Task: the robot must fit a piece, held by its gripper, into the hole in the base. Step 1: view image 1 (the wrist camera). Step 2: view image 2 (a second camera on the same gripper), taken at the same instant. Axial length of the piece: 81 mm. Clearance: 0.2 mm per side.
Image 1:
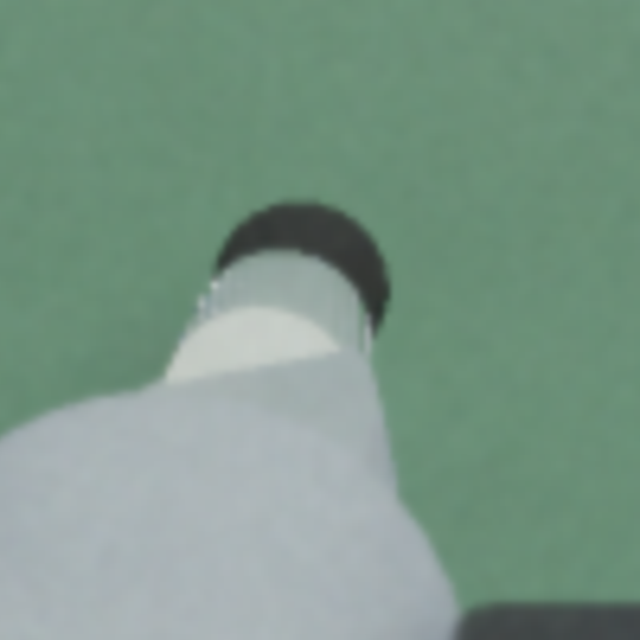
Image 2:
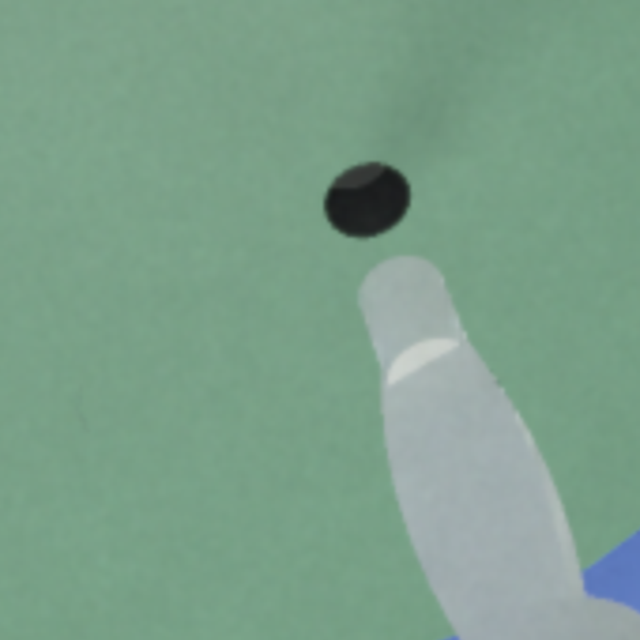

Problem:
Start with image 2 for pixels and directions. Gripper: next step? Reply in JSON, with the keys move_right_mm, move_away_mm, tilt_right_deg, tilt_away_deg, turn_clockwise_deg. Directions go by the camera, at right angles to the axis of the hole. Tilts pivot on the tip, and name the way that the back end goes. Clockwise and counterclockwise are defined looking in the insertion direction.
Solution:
{"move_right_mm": 0.0, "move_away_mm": -0.4, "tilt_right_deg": 0, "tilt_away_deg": 0, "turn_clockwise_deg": 0}
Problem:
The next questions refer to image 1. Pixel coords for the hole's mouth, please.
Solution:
[300, 288]
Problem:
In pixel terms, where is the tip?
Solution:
[281, 338]
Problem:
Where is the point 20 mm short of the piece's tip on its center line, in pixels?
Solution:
[232, 490]
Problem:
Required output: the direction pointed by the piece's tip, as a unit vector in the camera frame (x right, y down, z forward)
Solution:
[0.12, -0.15, 0.98]
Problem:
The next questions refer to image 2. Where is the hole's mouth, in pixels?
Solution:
[367, 201]
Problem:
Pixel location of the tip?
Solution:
[400, 290]
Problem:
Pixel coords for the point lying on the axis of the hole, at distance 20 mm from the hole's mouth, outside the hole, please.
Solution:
[432, 373]
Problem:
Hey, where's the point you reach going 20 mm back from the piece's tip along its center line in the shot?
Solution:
[471, 481]
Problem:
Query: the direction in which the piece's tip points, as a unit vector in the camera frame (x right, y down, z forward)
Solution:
[-0.24, -0.70, 0.67]
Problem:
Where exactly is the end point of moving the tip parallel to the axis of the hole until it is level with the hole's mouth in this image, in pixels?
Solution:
[368, 205]
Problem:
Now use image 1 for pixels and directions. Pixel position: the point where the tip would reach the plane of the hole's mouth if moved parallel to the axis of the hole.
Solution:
[301, 277]
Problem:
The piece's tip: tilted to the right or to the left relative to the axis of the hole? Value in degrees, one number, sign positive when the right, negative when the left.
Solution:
0
